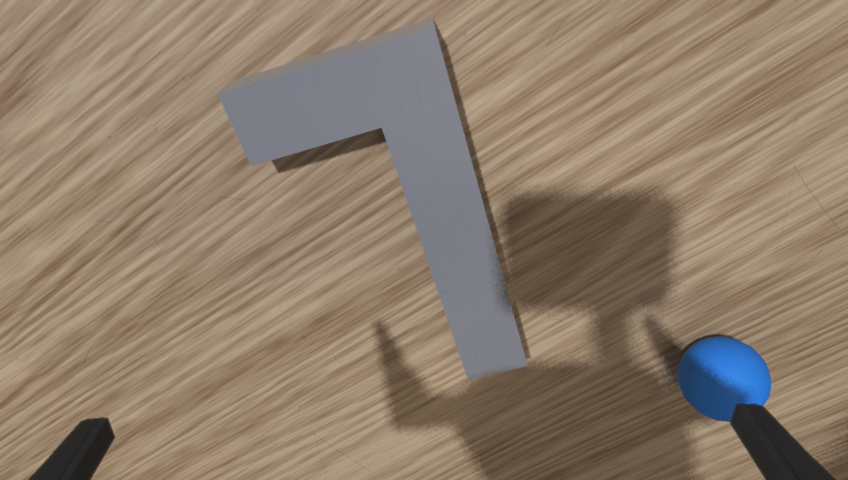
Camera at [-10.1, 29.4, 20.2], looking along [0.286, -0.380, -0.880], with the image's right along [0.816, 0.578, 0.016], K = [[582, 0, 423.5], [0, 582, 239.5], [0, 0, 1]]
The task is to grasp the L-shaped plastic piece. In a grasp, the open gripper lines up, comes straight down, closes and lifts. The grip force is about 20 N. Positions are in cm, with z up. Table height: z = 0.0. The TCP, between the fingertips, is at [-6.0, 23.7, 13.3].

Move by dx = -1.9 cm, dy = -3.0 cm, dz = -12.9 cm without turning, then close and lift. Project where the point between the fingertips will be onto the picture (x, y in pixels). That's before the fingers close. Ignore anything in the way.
[328, 186]

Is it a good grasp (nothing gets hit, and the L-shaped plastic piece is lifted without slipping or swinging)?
No.
